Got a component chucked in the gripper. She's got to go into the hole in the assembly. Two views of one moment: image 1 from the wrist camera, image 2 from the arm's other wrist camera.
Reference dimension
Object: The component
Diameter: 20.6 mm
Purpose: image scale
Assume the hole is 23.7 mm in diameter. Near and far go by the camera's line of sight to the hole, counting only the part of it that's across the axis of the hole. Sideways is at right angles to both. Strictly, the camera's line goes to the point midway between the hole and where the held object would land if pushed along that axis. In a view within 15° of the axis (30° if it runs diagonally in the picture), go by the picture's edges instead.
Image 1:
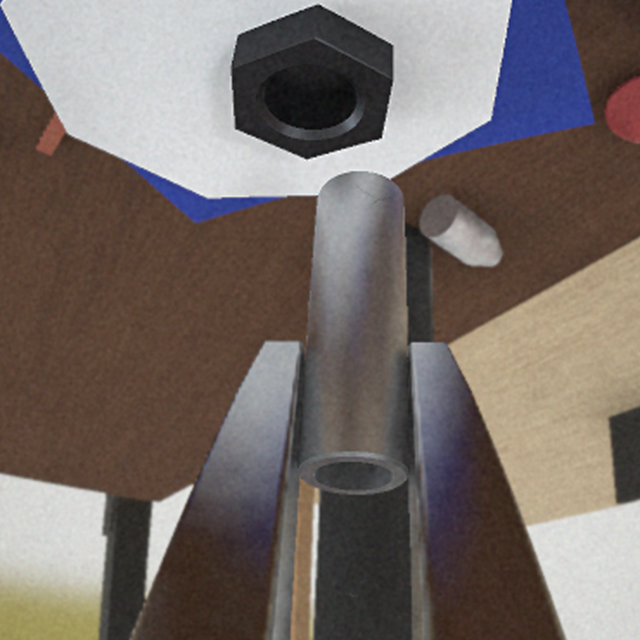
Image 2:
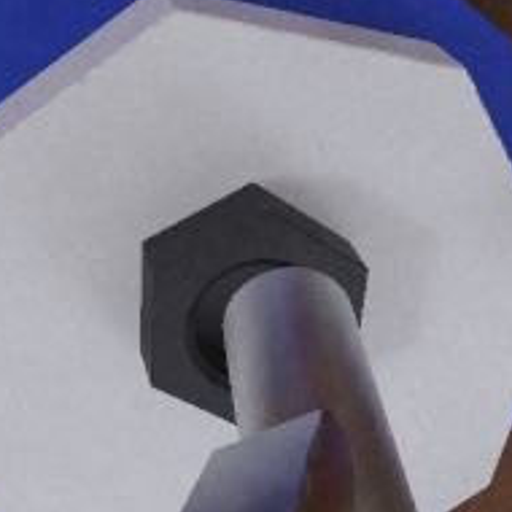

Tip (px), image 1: [360, 202]
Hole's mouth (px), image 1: [310, 104]
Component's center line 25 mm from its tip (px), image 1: [358, 285]
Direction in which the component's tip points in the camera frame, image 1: [0.02, -0.86, 0.51]
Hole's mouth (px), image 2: [259, 329]
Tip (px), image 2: [288, 325]
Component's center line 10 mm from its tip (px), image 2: [297, 362]
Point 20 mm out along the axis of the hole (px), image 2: [286, 385]
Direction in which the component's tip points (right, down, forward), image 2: [-0.17, -0.67, 0.72]
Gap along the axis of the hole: 26.2 mm
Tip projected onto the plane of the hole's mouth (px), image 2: [251, 254]
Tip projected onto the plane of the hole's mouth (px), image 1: [362, 122]
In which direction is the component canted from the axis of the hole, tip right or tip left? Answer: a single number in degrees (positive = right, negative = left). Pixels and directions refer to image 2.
8.0
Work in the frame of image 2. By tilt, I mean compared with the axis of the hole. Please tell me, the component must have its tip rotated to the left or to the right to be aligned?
To the left.
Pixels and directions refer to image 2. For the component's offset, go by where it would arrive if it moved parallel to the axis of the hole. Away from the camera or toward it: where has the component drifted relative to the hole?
Toward it
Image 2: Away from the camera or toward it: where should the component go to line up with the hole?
Away from it
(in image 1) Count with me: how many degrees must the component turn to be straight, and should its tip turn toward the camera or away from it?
8.0 degrees, toward the camera.
